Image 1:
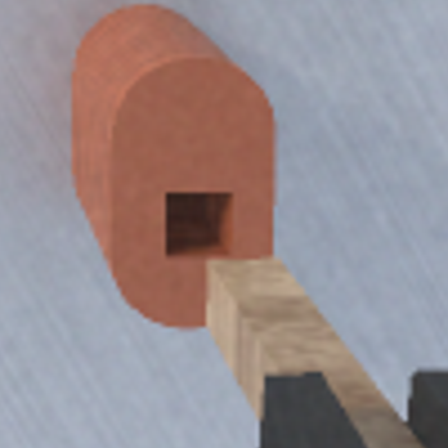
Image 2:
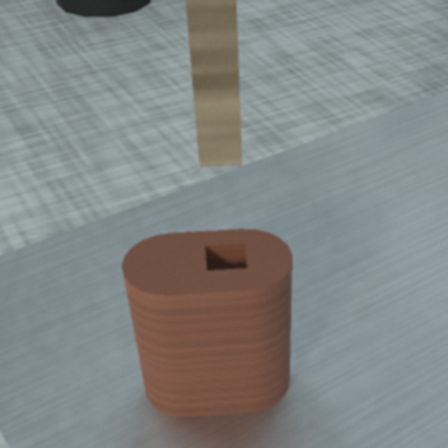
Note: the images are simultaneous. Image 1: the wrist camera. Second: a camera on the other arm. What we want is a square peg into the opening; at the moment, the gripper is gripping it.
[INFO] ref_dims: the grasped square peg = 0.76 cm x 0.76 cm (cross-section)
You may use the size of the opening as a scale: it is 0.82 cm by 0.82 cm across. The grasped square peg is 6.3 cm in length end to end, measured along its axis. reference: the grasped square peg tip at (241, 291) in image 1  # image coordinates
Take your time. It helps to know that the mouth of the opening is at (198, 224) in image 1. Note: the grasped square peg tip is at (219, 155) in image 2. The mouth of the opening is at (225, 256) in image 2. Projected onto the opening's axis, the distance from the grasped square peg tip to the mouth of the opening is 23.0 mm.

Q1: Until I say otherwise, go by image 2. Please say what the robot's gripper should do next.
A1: It's lined up and straight, so slide it straight in.
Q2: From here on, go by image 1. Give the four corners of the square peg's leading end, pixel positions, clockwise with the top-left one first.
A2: (211, 262), (273, 261), (272, 320), (210, 321)
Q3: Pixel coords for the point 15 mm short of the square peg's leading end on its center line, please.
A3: (277, 345)
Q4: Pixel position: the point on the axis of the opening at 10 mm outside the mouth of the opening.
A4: (216, 251)
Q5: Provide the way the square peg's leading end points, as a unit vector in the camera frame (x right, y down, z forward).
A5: [-0.01, -0.19, 0.98]
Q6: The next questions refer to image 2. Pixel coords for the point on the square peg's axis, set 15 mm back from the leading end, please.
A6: (215, 74)
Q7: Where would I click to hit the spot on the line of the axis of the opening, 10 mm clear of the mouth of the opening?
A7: (223, 215)
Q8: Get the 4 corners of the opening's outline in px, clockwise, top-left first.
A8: (204, 245), (244, 243), (247, 268), (206, 270)
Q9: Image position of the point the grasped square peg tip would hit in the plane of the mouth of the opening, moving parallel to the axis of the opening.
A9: (225, 256)
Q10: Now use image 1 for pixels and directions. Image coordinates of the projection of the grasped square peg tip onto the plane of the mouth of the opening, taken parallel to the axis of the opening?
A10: (198, 224)
